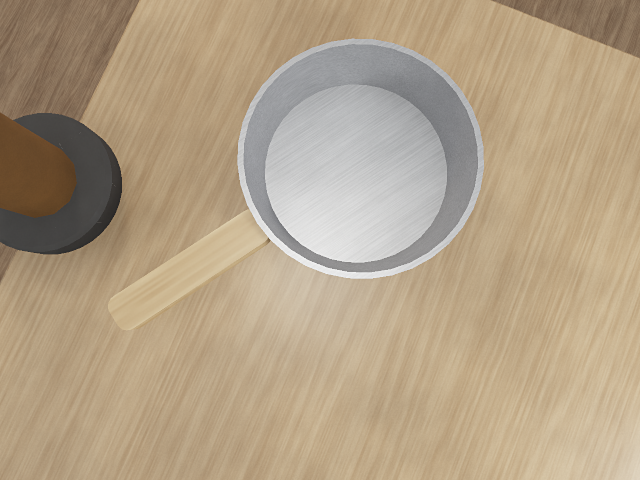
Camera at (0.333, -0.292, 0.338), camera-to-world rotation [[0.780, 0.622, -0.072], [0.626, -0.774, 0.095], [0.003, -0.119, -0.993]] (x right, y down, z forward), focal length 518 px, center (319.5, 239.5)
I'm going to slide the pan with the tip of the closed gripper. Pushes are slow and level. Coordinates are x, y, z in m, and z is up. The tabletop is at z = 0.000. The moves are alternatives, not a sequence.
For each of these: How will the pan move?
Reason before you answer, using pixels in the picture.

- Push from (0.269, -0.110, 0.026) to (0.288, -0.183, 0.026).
Center of mass: (348, 173)
Path: (418, 15) to (371, 119)
Looking along the push, its line passes 0.001 m left of the center of mass.
That leaves almost no lever to turn it.
Answer: It slides along with almost no turn.

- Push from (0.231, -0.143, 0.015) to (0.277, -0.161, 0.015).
Center of mass: (348, 173)
Path: (340, 27) to (377, 90)
Looking along the push, its line passes 0.044 m left of the center of mass.
Pushing on the left turns it clockwise.
Answer: It slides, and turns clockwise by about 10° (seen from above).

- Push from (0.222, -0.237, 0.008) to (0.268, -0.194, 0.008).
Center of mass: (348, 173)
Path: (239, 129) to (335, 123)
Looking along the push, its line passes 0.036 m left of the center of mass.
Pushing on the left turns it clockwise.
Answer: It slides, and turns clockwise by about 30° (seen from above).
